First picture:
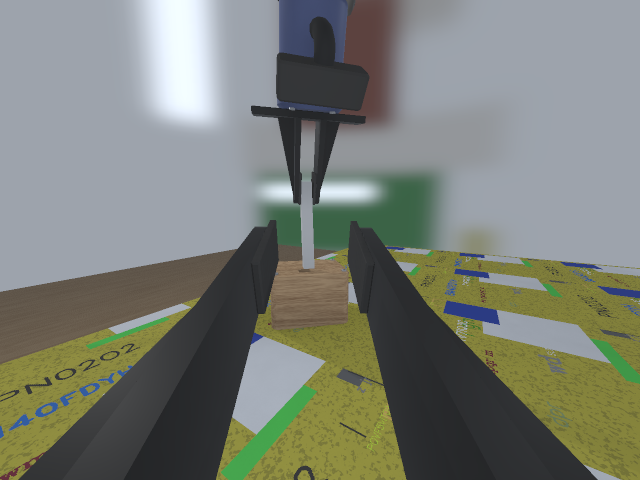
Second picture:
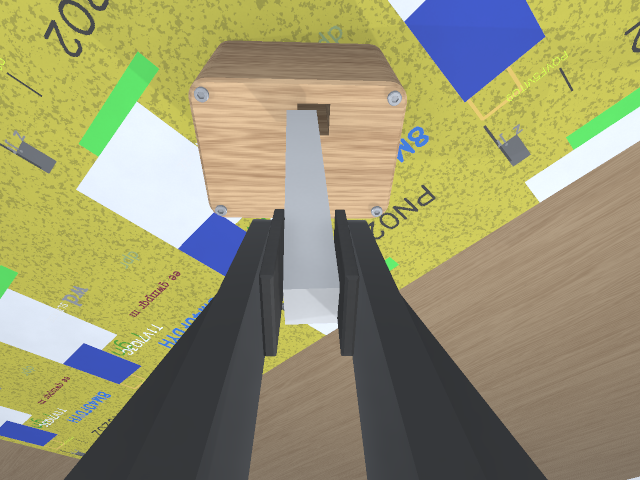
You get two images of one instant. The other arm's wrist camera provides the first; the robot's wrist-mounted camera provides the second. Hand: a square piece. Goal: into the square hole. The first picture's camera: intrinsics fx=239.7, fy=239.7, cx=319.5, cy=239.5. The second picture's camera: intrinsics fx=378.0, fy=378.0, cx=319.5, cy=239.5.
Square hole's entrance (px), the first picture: [304, 270]
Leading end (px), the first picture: [308, 267]
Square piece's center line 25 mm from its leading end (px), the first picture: [307, 244]
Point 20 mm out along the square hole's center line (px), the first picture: [304, 252]
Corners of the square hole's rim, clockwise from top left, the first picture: [297, 269], [309, 268], [311, 271], [299, 272]
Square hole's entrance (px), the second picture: [313, 119]
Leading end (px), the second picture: [301, 124]
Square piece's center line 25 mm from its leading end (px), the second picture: [303, 156]
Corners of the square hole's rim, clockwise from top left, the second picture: [296, 103], [330, 103], [328, 135], [297, 135]
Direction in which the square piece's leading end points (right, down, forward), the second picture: [-0.06, -0.65, 0.76]
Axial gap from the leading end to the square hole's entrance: 0.32 cm
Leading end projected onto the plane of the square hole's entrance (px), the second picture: [301, 121]
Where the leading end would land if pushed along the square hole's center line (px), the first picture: [308, 270]
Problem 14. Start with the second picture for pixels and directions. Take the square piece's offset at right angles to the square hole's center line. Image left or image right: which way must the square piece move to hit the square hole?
Image right
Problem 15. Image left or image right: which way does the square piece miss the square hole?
Image left
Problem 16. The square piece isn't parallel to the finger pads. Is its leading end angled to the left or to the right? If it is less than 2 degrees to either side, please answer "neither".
Left
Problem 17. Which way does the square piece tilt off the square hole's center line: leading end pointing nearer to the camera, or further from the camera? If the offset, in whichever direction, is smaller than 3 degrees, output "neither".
neither
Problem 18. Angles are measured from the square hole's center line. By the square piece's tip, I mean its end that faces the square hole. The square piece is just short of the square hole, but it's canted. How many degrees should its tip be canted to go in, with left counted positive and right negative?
-1.6°
